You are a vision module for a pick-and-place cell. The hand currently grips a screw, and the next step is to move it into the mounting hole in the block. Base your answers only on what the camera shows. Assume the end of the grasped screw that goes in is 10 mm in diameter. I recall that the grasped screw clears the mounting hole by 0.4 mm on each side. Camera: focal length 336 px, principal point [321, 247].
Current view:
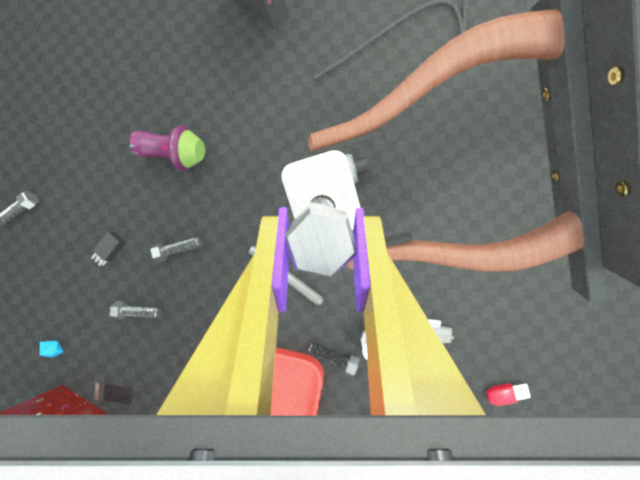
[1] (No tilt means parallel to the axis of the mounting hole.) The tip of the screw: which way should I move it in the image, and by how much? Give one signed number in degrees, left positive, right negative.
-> -2.5°
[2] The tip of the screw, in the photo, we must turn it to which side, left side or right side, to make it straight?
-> right
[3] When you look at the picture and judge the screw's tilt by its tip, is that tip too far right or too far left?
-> The tip is too far left.
